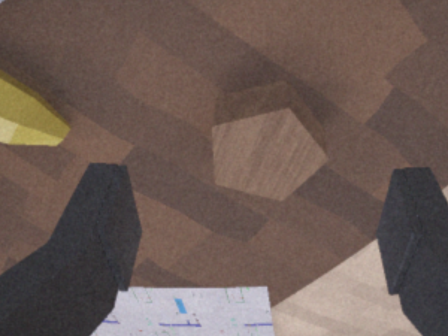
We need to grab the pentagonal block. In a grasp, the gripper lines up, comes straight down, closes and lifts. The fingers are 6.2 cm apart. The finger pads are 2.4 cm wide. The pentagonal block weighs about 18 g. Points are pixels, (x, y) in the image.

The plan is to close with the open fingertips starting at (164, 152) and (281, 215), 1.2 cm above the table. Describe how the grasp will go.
A finger catches its edge, and pushes it aside.
